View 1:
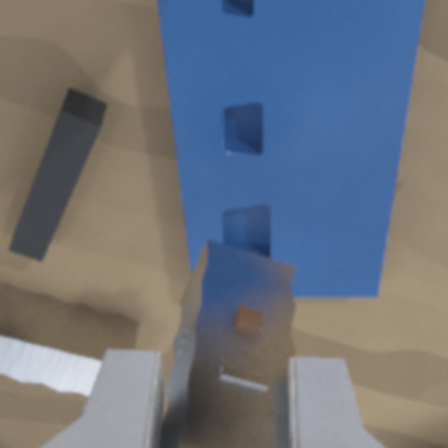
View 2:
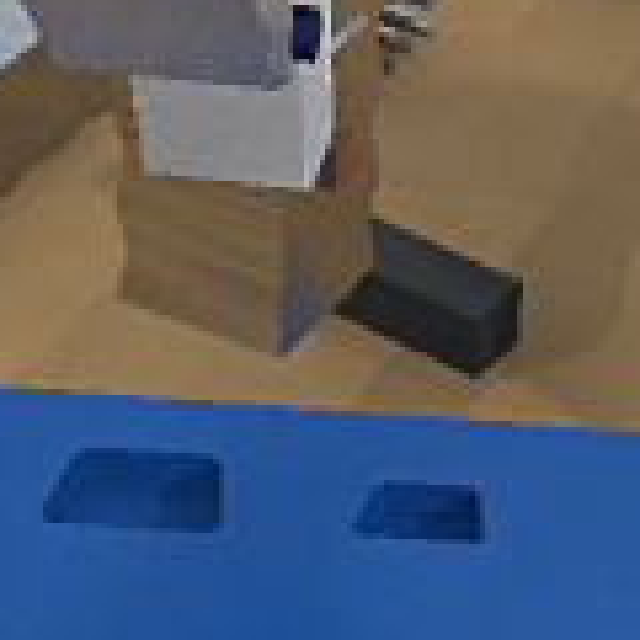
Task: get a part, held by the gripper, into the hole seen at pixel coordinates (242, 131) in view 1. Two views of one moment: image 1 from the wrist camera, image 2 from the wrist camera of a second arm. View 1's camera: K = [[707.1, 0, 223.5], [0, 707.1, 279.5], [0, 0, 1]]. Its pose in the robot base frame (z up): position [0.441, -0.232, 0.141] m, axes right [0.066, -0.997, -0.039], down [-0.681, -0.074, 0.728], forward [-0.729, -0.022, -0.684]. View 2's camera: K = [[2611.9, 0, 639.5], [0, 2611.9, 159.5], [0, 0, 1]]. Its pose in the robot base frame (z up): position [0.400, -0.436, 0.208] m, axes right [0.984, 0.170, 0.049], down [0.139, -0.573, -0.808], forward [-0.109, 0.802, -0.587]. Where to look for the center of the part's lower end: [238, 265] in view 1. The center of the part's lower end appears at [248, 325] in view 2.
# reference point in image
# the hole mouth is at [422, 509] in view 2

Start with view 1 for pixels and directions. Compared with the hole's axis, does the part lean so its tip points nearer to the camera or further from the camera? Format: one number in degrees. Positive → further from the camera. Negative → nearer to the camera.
2

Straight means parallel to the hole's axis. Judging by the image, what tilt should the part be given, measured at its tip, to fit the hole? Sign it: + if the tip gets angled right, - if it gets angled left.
-2°

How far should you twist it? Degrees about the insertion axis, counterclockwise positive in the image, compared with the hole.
+22

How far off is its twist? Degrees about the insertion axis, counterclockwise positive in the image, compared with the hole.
-22

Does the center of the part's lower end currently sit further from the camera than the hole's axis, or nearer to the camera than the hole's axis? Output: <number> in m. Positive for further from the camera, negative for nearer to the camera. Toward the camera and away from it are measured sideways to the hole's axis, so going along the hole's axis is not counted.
0.0181
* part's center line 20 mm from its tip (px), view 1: [231, 336]
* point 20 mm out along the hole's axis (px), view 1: [240, 190]
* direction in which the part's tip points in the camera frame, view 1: [0.08, -0.70, 0.71]
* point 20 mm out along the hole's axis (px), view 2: [422, 367]
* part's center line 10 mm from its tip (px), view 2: [249, 246]
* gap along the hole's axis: 0.0230 m
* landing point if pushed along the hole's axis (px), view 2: [256, 490]
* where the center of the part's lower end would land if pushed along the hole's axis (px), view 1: [240, 195]

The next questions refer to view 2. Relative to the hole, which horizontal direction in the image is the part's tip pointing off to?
Left

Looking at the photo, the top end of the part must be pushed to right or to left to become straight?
left
